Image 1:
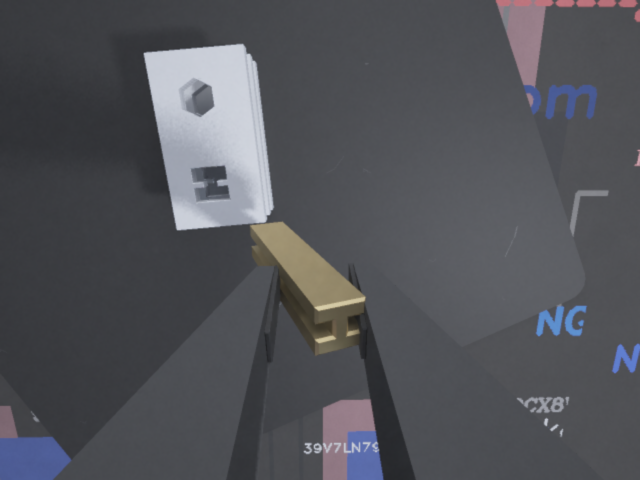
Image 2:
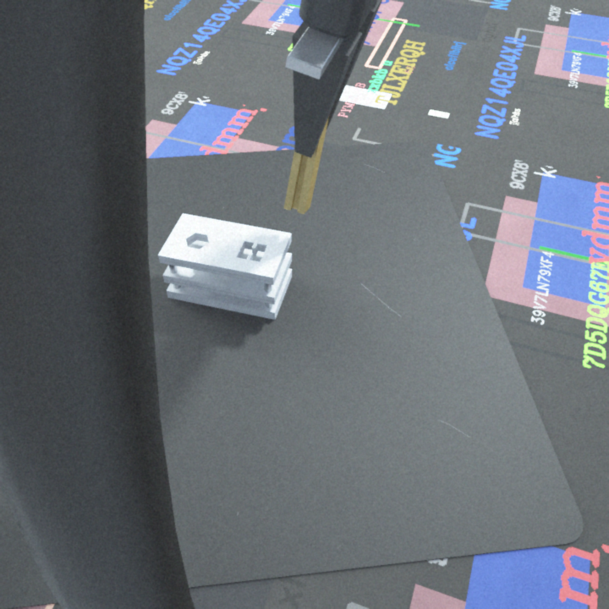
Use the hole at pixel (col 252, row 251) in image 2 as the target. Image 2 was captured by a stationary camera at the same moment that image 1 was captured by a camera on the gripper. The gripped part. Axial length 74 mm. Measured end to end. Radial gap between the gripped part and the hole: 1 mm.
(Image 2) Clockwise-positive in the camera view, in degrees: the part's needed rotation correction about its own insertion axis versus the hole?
-4°

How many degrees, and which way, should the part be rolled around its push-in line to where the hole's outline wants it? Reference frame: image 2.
4° counterclockwise.

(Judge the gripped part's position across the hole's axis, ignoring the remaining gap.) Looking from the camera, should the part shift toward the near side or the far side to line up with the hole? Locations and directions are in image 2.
Near side

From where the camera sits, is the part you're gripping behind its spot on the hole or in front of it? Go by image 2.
Behind

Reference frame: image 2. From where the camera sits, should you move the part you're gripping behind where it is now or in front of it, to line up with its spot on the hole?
In front

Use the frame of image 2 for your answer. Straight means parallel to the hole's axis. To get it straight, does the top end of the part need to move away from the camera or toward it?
Toward

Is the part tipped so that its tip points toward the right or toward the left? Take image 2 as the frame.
Its tip points toward the left.

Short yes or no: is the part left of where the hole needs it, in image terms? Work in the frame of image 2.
No

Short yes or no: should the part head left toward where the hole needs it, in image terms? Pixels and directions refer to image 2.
Yes
